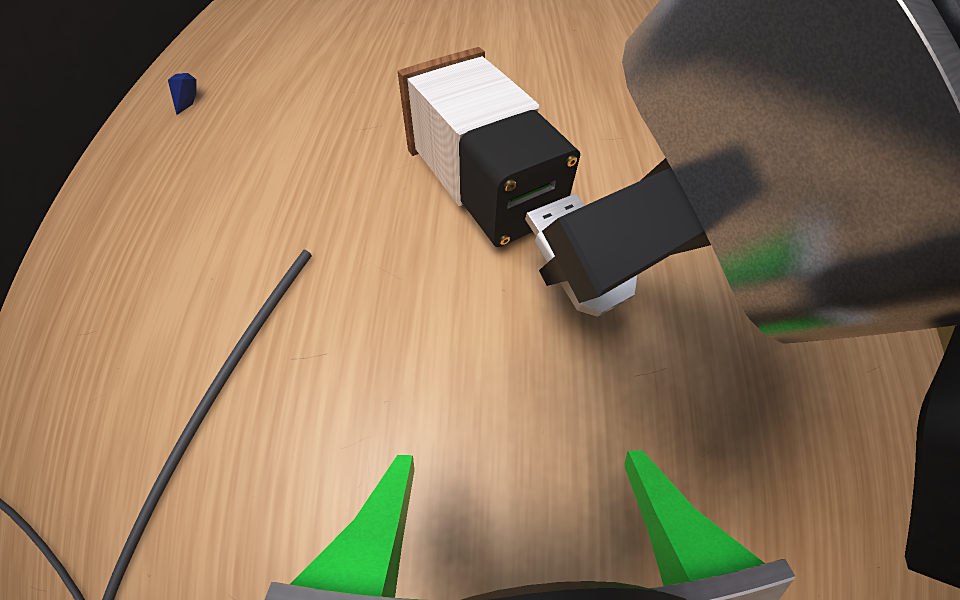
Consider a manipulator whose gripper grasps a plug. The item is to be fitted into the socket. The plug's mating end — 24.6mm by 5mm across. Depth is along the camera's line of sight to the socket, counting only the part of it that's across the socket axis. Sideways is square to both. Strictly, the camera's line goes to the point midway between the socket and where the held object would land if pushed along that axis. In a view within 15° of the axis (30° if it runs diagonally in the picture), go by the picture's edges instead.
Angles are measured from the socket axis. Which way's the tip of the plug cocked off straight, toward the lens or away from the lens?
Toward

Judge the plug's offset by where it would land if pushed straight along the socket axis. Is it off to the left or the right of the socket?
right

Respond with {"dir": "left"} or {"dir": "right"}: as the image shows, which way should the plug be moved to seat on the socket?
{"dir": "left"}

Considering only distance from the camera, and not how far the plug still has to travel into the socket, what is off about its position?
It is too close to the camera

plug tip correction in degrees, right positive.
-6

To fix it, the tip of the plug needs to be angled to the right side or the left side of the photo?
It needs to be angled to the left side.

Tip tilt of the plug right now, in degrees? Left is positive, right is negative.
-6°
